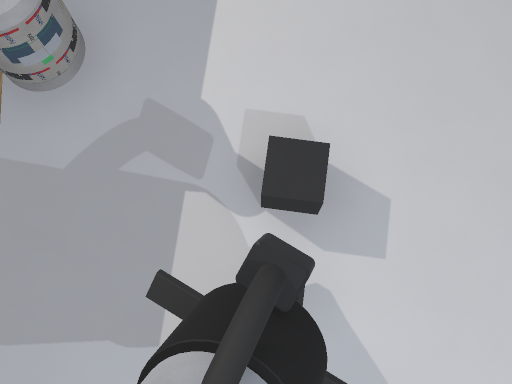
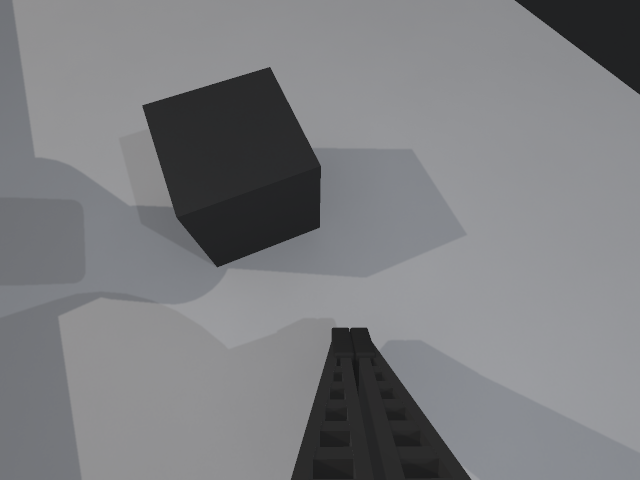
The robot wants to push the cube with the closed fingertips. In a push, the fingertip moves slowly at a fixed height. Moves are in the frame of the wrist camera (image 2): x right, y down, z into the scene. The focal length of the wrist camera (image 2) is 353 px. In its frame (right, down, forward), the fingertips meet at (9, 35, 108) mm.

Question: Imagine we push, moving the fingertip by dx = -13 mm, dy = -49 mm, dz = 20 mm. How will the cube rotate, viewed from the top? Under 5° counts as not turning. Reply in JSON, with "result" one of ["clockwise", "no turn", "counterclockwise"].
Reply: {"result": "counterclockwise"}

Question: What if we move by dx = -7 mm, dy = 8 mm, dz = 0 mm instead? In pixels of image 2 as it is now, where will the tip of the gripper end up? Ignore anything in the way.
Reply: (325, 380)

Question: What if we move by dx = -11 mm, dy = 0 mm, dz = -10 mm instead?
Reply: (312, 367)
